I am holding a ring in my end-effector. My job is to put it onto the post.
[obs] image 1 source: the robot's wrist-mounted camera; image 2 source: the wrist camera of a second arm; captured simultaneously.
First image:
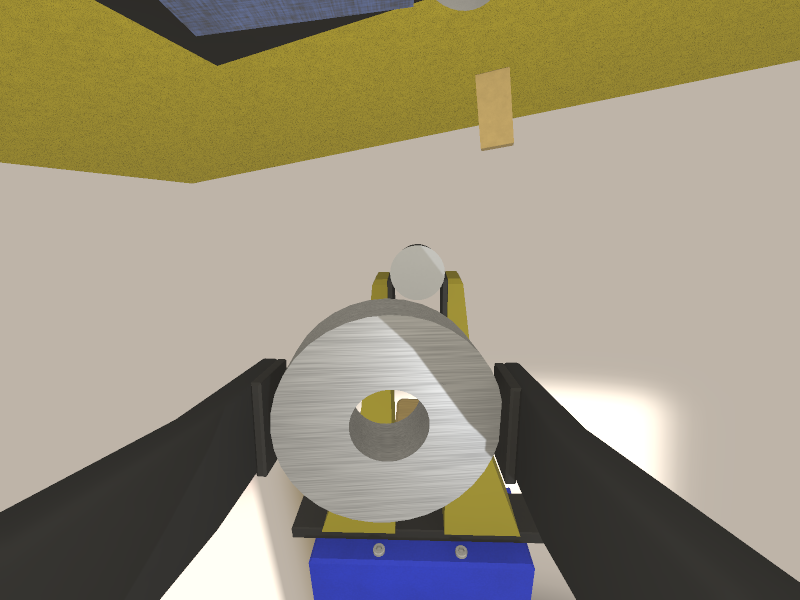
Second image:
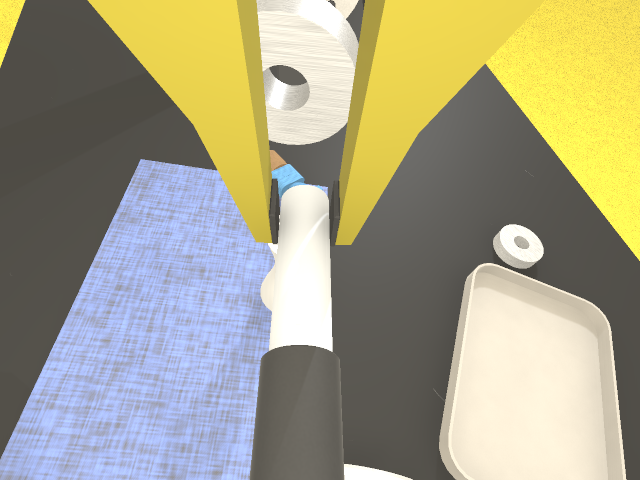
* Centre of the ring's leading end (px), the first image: (386, 393)
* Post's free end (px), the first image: (417, 273)
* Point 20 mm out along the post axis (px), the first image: (417, 277)
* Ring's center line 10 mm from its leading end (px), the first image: (388, 414)
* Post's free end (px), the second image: (305, 202)
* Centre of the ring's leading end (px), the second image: (284, 89)
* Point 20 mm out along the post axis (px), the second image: (306, 165)
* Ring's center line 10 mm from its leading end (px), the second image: (289, 71)
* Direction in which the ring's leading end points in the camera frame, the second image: [-0.13, 0.83, -0.54]
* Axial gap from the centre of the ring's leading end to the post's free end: 24 mm
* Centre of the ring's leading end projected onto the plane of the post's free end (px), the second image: (279, 132)
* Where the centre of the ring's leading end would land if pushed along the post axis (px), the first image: (393, 363)
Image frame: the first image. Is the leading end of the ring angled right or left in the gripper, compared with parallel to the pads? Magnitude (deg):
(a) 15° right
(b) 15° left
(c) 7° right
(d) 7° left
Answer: d
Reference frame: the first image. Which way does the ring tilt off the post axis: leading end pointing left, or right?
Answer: Left
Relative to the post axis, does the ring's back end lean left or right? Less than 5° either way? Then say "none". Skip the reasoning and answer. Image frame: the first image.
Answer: Right
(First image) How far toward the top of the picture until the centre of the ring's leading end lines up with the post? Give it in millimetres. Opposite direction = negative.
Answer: +30
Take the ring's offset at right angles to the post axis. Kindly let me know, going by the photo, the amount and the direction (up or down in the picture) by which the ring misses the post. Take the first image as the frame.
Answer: Down, 30 mm
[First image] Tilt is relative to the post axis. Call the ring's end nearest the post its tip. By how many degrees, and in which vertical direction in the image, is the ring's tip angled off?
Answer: 6° up
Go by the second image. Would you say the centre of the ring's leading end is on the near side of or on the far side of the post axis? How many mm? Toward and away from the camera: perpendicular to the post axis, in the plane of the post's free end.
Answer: 29 mm to the near side
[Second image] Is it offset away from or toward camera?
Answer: Toward
